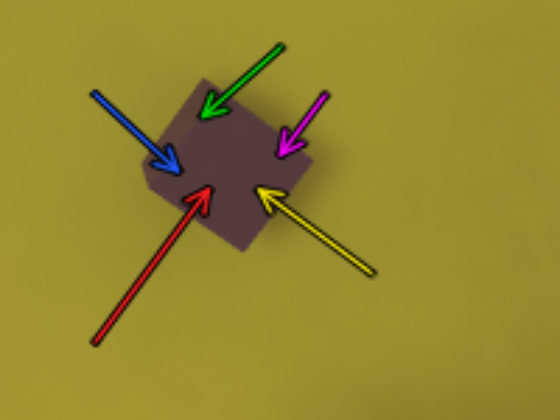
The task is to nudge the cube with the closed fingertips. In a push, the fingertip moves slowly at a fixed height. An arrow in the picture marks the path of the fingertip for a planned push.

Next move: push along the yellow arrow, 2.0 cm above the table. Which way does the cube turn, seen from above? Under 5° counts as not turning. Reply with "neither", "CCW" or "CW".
neither
